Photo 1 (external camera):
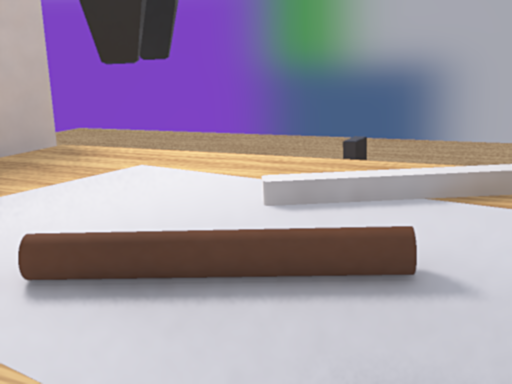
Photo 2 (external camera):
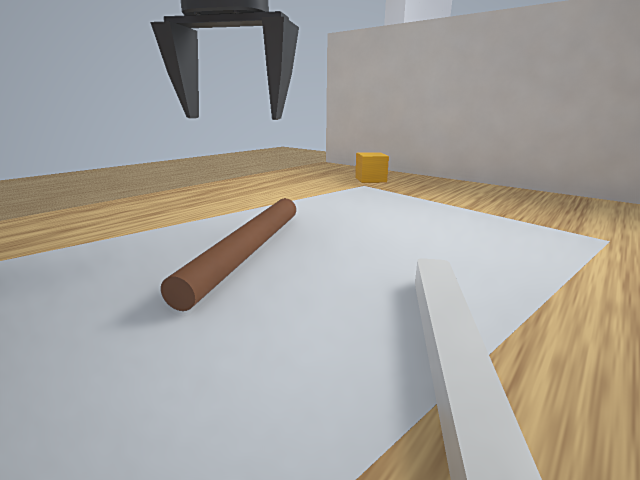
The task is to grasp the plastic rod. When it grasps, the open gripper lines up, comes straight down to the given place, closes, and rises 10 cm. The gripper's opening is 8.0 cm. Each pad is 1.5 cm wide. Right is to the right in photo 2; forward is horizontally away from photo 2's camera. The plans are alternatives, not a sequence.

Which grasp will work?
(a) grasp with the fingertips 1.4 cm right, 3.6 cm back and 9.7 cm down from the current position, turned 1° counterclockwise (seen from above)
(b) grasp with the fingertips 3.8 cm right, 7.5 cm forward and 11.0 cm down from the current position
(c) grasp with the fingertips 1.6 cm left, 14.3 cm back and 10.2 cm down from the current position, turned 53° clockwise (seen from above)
(b)
